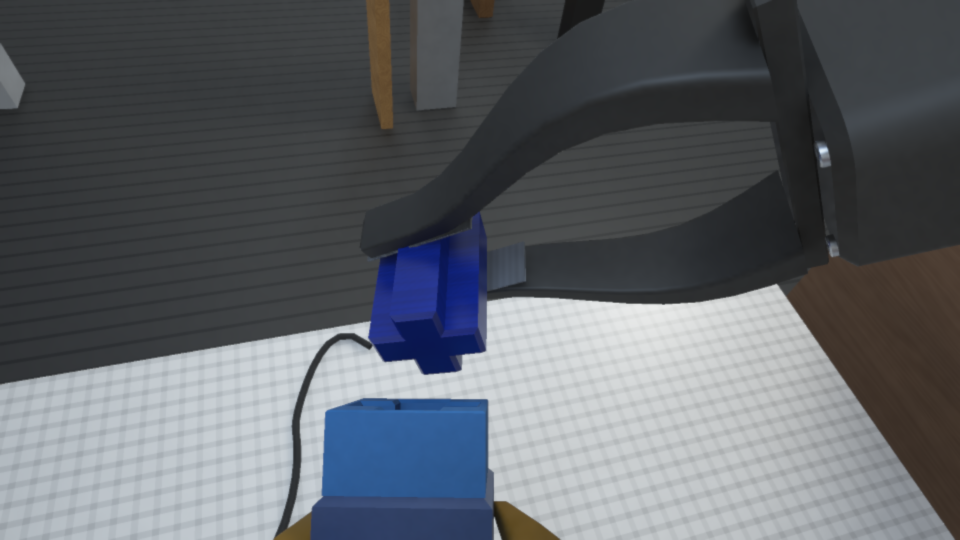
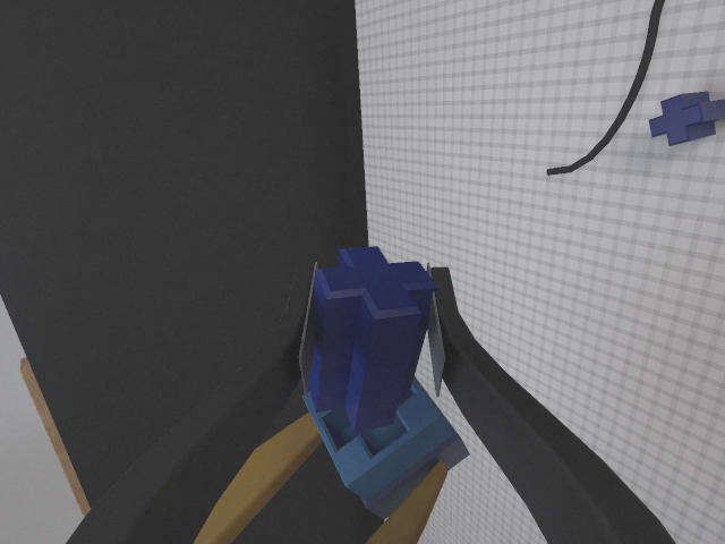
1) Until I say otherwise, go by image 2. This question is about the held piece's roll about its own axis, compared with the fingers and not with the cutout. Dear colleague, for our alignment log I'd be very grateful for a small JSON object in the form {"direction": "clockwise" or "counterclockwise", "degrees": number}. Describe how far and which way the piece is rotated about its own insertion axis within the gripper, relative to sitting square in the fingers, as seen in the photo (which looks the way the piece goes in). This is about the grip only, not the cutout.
{"direction": "counterclockwise", "degrees": 19.3}

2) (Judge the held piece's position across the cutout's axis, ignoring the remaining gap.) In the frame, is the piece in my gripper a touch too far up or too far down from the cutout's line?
down

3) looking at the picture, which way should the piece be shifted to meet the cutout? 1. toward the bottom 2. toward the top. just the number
2

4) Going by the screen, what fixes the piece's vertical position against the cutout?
Bring it higher

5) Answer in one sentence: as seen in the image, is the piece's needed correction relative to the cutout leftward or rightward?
Its needed correction is leftward.

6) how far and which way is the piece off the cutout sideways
2 mm right

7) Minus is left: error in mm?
2 mm

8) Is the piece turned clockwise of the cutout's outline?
Yes.

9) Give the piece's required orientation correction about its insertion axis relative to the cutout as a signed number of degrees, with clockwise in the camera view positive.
-9.5°

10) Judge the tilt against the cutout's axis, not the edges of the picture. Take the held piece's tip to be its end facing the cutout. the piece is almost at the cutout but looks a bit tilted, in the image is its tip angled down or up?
its tip is angled down.

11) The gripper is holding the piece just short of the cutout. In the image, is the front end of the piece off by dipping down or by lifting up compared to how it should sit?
down

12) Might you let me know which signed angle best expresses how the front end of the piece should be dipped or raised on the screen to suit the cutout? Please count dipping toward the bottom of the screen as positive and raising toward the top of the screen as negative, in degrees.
-15.6°

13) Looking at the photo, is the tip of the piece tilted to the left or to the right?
To the left.

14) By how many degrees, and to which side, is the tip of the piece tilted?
26.3° to the left

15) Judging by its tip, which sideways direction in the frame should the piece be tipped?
Right
